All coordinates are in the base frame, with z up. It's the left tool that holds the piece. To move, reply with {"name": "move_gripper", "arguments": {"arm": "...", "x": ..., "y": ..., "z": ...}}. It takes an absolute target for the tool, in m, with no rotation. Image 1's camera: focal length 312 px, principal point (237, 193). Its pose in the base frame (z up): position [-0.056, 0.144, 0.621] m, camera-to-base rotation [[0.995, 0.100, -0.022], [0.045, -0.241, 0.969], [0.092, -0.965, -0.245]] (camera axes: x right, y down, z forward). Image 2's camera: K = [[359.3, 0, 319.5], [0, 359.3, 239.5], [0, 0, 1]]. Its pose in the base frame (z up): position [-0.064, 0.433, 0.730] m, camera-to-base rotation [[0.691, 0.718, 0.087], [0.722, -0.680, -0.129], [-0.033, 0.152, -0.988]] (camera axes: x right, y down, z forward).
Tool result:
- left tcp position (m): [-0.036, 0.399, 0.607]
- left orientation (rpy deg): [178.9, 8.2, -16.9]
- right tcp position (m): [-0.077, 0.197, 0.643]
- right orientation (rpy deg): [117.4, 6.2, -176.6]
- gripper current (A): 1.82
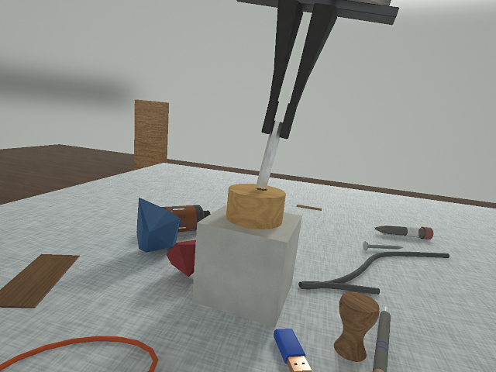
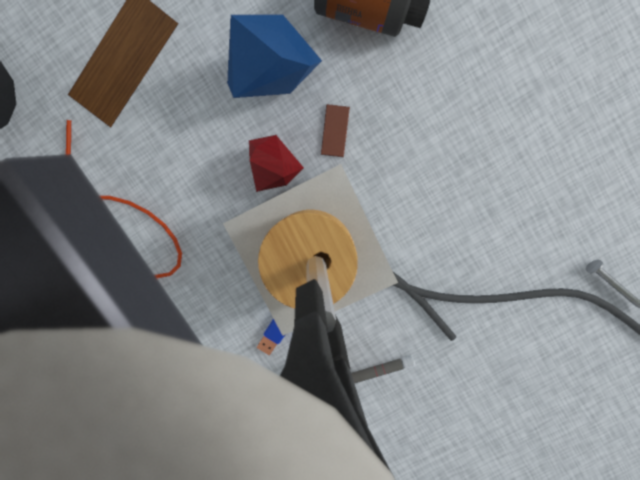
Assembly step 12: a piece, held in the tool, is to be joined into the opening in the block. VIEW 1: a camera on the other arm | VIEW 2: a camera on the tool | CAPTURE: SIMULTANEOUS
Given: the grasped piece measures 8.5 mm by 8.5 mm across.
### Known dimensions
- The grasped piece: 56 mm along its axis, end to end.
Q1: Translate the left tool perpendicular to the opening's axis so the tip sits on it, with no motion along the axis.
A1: {"name": "move_gripper", "arguments": {"arm": "left", "x": -0.035, "y": 0.402, "z": 0.607}}
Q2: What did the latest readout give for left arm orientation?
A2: [178.9, 8.2, -16.9]
